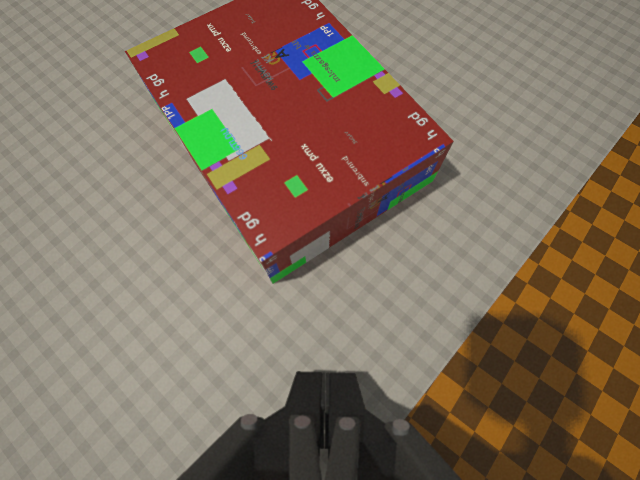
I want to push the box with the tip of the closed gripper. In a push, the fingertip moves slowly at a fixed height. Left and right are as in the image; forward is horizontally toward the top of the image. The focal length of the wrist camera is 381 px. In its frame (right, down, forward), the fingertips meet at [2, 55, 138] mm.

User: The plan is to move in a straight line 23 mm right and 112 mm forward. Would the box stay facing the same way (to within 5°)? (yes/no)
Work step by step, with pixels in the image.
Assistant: The push goes from [325, 392] to [373, 133].
In the image, it goes mostly up.
The center of mass is at [283, 118]. Projected to the push's height, it's at [284, 126].
The push's line passes right of the center of mass.
Pushing up, right of the center of mass, turns it counterclockwise.
Answer: no
